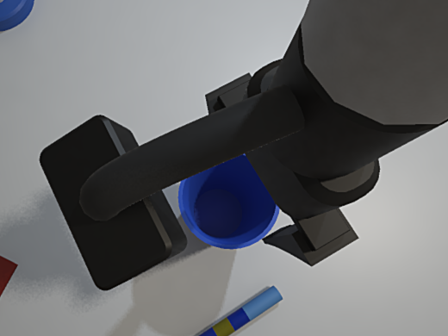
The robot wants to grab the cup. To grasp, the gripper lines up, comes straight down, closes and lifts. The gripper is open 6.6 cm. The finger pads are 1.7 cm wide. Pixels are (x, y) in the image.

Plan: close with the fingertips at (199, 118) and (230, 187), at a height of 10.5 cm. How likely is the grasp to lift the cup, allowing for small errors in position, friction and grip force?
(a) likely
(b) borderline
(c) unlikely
c
